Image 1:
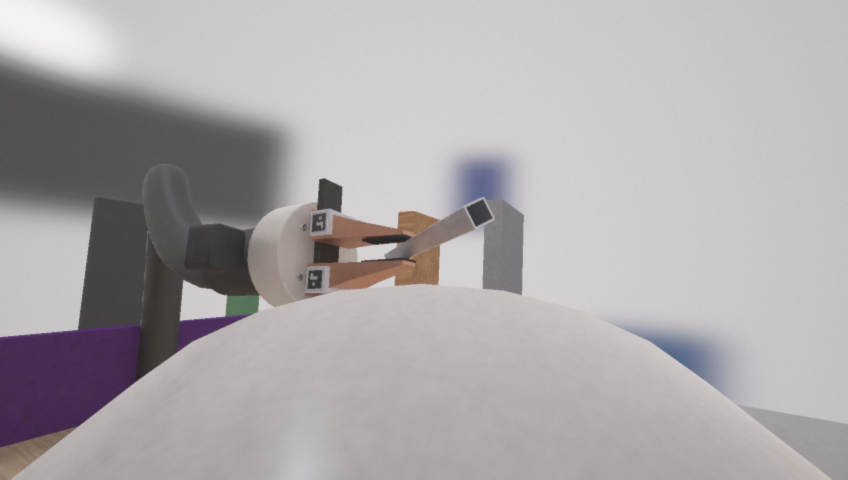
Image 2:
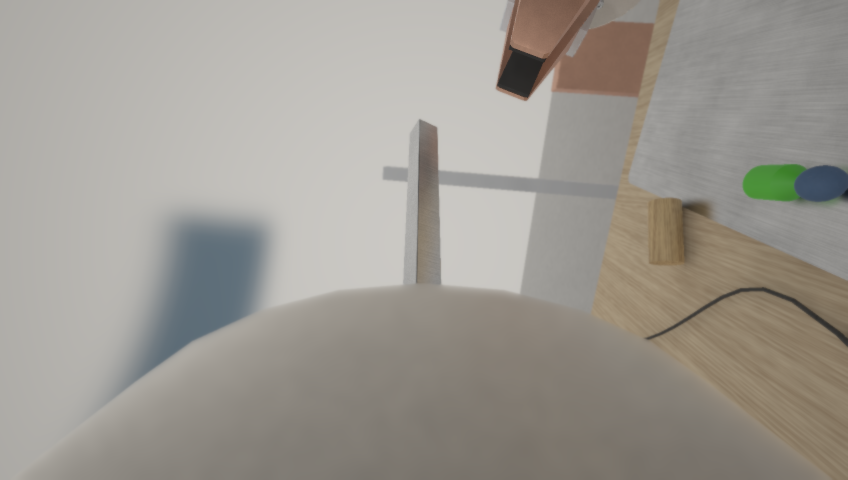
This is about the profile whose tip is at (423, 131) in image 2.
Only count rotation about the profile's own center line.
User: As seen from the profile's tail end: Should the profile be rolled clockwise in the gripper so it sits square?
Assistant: no
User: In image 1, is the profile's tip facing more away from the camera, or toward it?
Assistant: toward
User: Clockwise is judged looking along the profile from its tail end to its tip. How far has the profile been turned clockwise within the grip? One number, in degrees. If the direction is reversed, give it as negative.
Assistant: +29
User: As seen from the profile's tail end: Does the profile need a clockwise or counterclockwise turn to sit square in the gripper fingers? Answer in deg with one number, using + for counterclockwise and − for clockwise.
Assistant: +29
